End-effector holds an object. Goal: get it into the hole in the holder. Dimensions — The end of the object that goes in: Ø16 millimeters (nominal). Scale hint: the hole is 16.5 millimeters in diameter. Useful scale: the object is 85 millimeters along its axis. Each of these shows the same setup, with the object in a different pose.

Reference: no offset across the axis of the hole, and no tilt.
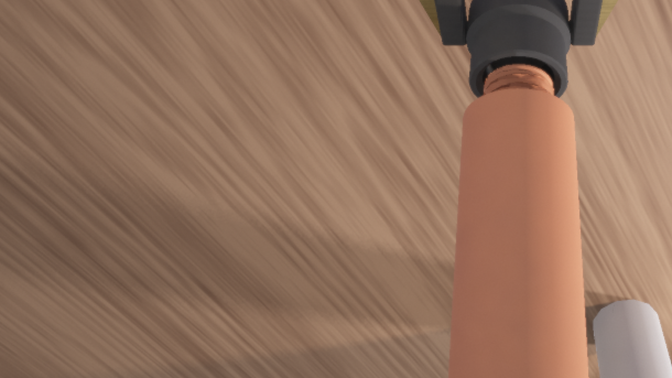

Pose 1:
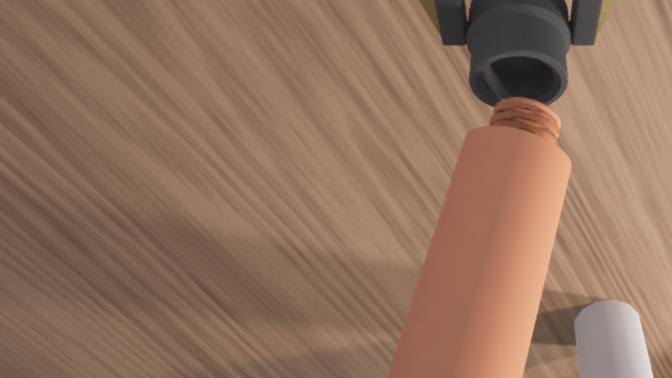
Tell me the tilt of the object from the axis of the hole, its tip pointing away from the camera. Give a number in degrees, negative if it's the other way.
-4

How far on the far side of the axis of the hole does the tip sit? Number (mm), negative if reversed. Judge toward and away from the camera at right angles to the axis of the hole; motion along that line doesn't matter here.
+4
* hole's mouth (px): (518,84)
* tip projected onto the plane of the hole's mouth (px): (527,96)
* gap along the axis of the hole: 6 mm

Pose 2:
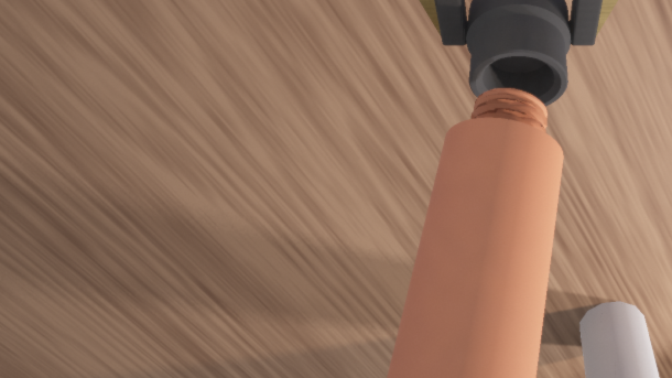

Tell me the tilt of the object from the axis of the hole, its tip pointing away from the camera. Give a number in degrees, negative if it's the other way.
-1

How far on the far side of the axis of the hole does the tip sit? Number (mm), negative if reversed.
-3
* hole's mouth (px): (518,84)
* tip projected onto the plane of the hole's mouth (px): (511,77)
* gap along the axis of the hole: 9 mm

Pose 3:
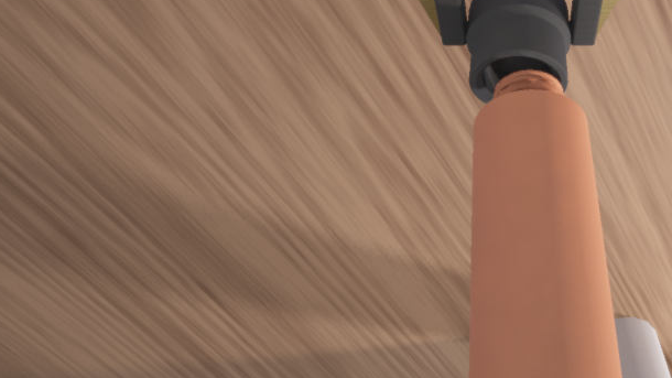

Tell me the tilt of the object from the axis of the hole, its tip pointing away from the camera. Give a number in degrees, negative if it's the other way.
+7

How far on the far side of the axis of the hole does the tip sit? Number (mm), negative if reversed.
0
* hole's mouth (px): (518,84)
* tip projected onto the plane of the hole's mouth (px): (528,83)
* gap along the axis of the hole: 3 mm

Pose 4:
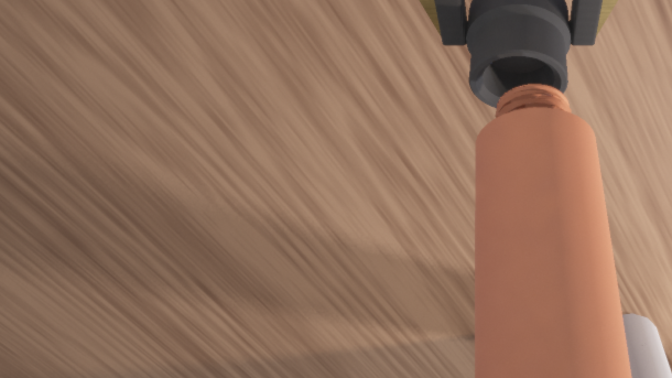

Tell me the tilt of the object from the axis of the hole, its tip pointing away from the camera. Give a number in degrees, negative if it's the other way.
+5

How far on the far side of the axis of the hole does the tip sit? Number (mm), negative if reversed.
-2
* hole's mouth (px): (518,84)
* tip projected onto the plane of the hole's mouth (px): (531,77)
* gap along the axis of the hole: 8 mm

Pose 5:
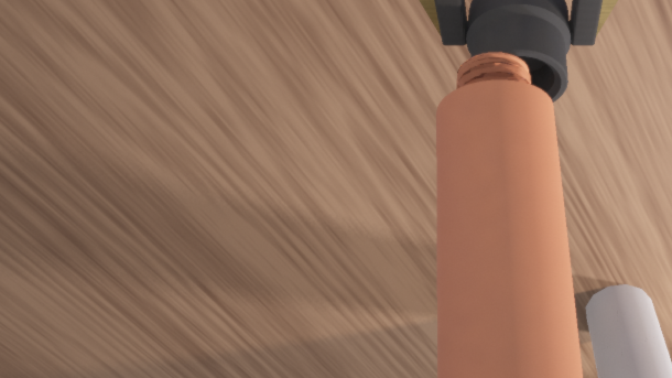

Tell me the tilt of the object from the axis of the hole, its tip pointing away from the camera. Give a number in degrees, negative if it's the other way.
-4

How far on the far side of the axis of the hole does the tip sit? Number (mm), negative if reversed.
-6
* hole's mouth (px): (518,84)
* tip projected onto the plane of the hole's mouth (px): (493,67)
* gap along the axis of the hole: 2 mm

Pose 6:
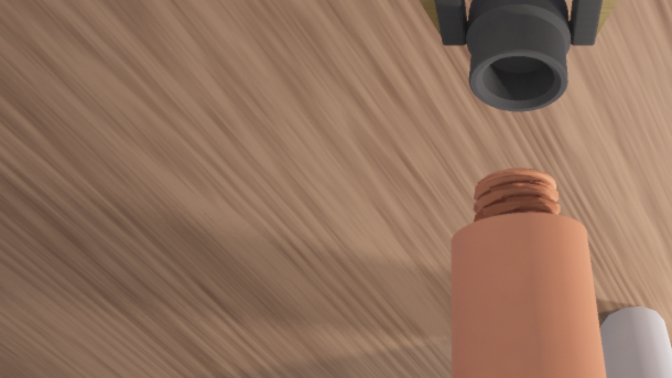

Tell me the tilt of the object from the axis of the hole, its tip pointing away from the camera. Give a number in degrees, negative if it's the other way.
0

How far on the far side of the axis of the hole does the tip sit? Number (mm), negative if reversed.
-2
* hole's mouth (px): (518,84)
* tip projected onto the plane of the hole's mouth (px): (515,79)
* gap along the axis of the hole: 26 mm

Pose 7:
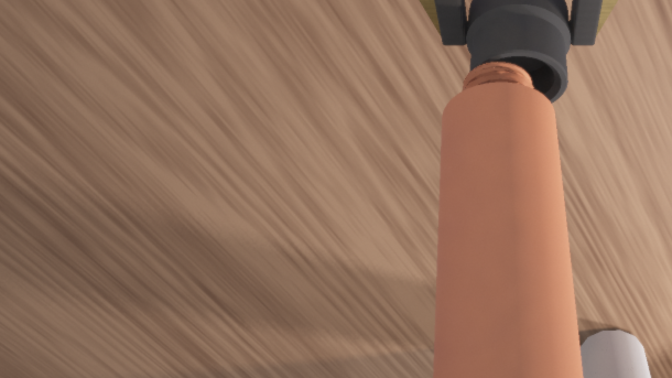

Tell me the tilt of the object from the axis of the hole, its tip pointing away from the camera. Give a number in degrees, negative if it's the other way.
+5

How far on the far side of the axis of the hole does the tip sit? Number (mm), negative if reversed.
-1
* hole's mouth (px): (518,84)
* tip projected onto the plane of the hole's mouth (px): (497,81)
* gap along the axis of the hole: 1 mm
